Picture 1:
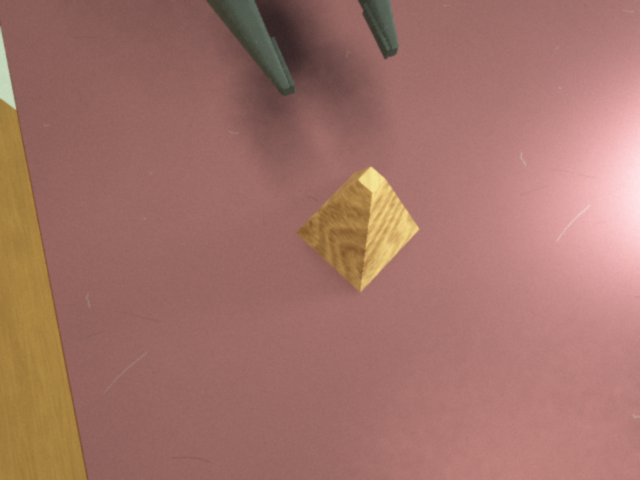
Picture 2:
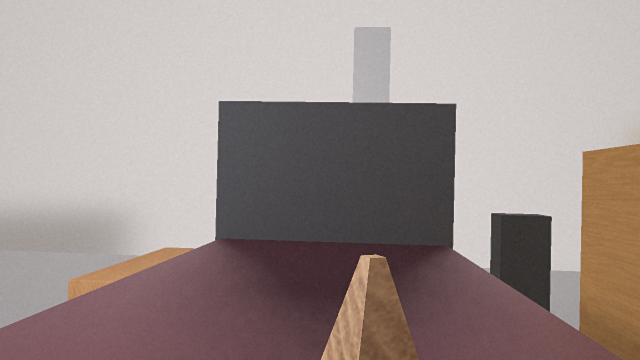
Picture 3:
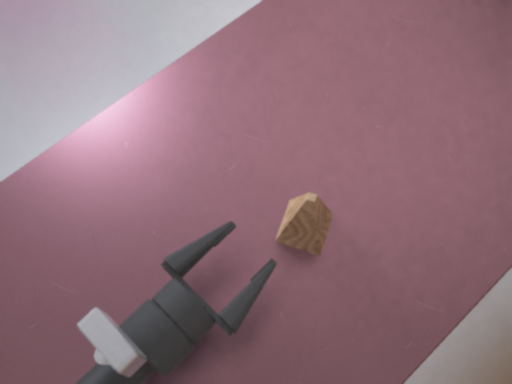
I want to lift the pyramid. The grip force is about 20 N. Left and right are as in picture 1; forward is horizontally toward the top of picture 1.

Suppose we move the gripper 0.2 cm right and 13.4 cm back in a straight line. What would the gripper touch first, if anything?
The pyramid
